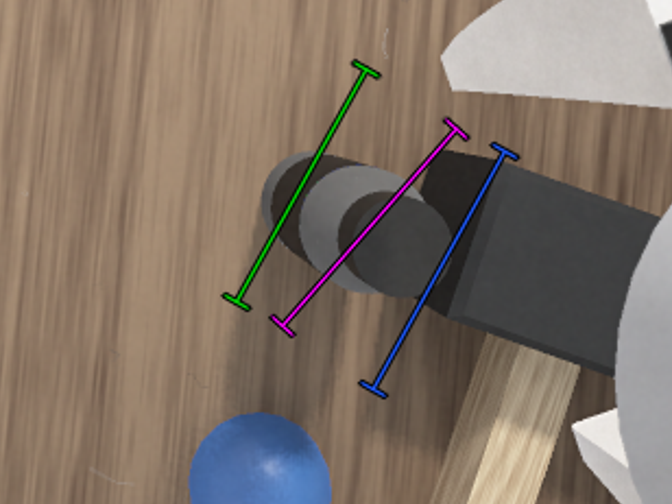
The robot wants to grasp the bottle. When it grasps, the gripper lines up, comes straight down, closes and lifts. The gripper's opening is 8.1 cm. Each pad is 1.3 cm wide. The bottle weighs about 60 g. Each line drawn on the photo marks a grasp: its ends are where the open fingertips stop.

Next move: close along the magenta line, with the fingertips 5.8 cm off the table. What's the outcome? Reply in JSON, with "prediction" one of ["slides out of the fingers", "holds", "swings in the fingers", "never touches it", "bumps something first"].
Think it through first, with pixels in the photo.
Open fingertips: [282, 325] and [456, 129]
Way in: clear.
The fingers overlap it by 2.6 cm from their tips.
Width at the pads: 3.7 cm
Once gripped, the pads press on it head-on.
Weight: about 60 g
Center of mass: [346, 219], 0.0 cm horizontally from the middle of where it's gripped
The pads can hold that.
Answer: {"prediction": "holds"}
